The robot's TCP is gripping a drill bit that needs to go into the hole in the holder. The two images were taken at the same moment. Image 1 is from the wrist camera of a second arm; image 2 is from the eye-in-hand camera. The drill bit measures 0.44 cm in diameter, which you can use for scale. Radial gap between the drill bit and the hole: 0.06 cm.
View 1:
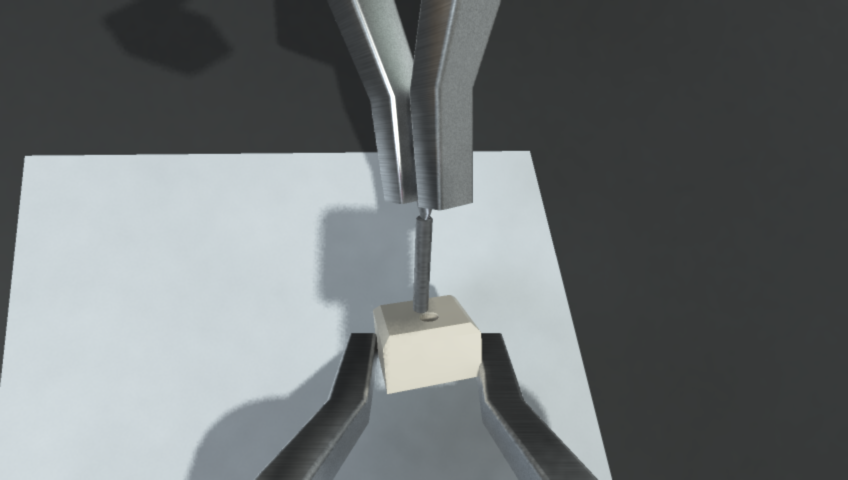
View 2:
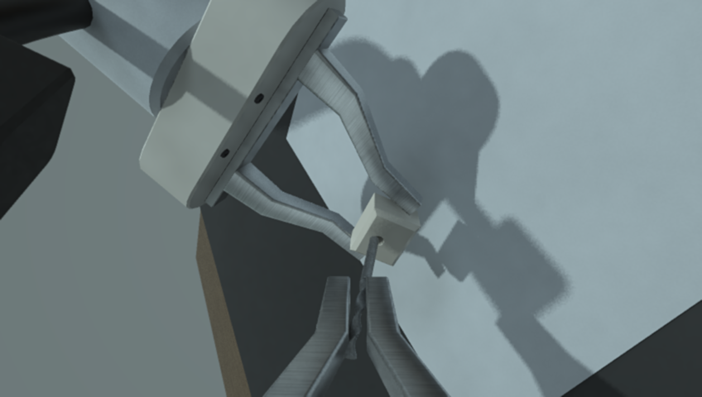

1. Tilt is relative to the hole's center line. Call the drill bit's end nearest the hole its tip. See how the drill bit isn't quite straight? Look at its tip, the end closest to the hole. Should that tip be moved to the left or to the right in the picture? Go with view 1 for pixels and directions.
Right
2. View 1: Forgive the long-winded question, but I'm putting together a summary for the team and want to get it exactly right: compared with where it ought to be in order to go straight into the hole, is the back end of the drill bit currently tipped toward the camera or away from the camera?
Toward
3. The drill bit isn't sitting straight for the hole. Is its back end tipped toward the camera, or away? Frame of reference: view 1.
Toward
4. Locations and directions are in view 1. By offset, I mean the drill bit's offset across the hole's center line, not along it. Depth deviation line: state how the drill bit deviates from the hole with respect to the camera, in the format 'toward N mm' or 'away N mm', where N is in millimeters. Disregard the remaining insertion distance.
toward 4.2 mm
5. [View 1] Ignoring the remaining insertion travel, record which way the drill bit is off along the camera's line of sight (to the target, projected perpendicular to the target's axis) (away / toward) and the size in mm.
Toward, 4.2 mm
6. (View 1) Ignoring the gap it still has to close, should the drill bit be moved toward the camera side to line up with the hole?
No
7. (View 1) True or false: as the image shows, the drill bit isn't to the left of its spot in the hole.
False
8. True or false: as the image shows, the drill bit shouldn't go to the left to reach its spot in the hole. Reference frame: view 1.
True
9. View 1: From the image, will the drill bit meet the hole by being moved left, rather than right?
No
